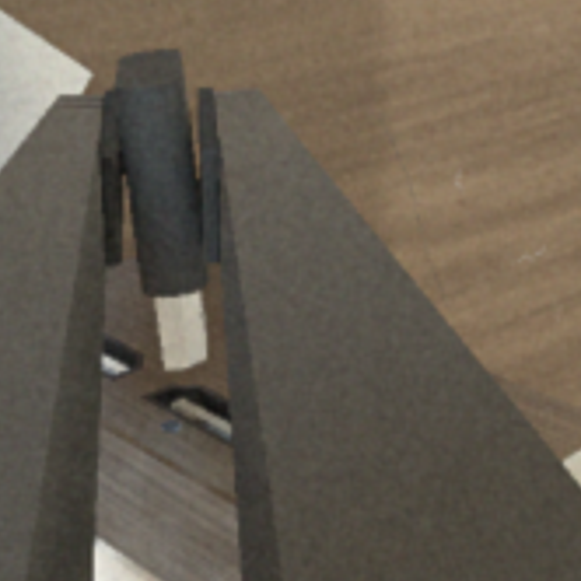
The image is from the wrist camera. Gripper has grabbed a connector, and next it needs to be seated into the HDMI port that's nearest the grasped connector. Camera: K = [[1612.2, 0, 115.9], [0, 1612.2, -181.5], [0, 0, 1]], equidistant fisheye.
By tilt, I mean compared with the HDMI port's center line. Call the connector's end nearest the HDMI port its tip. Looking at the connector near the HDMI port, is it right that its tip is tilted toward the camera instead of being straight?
Yes

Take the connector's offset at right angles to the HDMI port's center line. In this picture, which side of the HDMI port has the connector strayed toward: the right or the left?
It has strayed toward the left.

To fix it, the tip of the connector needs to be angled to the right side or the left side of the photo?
It needs to be angled to the left side.

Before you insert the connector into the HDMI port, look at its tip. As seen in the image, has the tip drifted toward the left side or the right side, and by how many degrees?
The right side, 3.4 degrees

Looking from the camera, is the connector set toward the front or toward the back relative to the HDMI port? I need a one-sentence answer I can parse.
It is set toward the back.

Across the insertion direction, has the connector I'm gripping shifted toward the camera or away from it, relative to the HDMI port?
It has shifted away from the camera.

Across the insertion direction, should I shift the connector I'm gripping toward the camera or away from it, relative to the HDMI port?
I should shift it toward the camera.

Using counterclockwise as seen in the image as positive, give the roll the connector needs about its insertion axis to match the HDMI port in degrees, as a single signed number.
37.1
